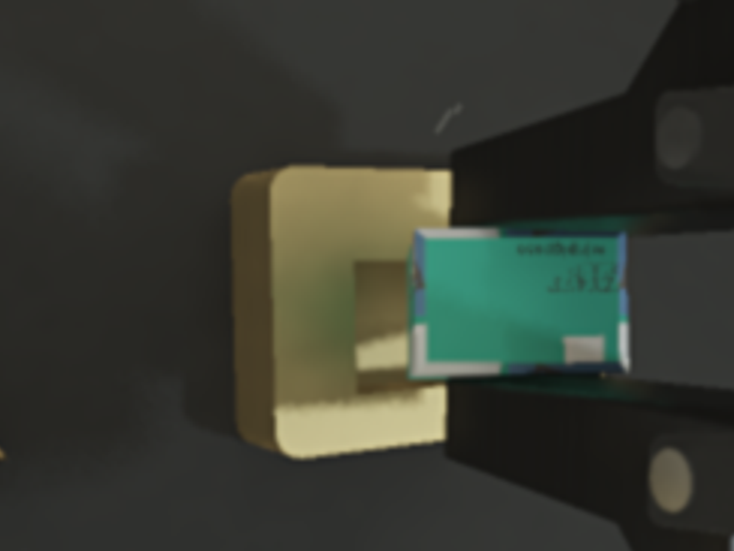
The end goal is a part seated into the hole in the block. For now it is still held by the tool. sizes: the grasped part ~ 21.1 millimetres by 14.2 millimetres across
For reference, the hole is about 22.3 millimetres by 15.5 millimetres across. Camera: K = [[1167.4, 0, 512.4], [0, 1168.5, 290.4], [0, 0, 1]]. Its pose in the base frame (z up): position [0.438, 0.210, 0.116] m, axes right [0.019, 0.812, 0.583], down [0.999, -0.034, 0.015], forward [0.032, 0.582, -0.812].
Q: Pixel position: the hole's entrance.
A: [437, 323]

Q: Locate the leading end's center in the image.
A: [495, 318]

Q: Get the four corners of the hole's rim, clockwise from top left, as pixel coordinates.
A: [353, 260], [511, 257], [514, 379], [356, 395]

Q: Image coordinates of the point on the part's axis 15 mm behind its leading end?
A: [511, 308]

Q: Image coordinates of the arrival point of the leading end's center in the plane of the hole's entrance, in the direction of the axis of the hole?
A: [470, 317]

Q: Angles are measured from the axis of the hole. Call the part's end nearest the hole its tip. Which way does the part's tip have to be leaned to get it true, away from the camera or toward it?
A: Toward

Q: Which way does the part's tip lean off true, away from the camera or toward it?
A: Away

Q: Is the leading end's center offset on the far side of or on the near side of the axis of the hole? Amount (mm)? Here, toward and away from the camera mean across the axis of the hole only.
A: 4.7 mm to the far side

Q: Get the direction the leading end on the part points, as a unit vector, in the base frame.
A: [0.13, 0.47, -0.87]

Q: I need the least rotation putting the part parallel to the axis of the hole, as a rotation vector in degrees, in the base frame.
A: [-28, 8, 0]

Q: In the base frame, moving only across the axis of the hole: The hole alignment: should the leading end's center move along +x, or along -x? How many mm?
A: 0.5 mm +x

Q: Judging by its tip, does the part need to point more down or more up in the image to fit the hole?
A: up

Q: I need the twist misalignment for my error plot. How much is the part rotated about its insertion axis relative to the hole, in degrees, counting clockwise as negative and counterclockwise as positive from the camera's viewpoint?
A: -3°
